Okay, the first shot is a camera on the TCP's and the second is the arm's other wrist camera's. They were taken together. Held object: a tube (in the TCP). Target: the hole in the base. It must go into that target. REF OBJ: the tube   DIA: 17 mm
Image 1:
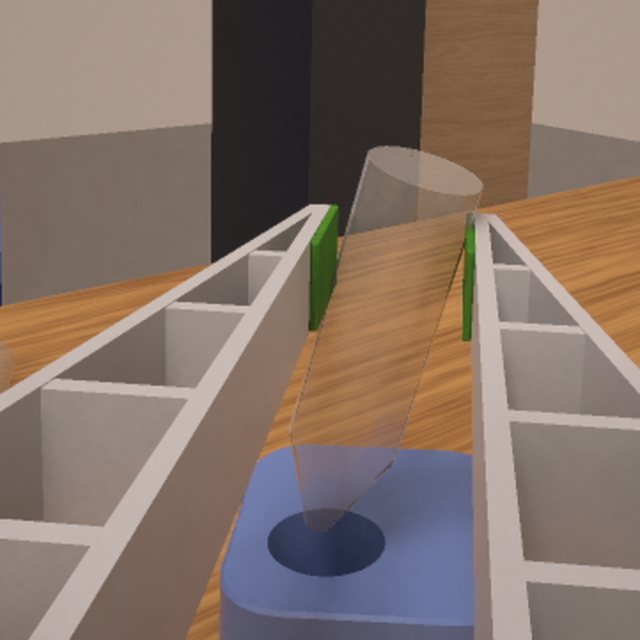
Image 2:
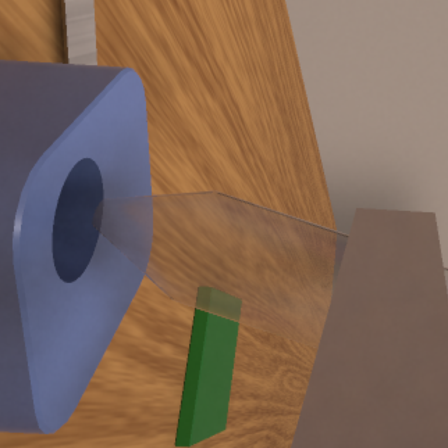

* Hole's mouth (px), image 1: (326, 540)
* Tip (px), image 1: (317, 522)
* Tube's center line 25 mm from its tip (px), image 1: (359, 385)
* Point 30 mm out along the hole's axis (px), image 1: (331, 359)
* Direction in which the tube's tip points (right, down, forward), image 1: [-0.27, 0.93, 0.27]
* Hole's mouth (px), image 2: (79, 219)
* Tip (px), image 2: (99, 212)
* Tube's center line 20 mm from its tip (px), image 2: (224, 254)
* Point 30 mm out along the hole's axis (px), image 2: (277, 230)
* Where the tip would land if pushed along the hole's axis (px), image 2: (78, 211)
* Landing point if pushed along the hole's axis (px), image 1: (317, 540)

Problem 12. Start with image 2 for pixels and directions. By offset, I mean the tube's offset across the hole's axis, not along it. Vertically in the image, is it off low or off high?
High

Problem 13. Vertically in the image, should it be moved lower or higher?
Lower

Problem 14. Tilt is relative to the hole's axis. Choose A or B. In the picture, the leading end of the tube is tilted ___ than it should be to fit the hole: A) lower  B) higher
B

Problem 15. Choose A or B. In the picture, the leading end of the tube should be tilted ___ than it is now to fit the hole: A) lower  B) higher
A
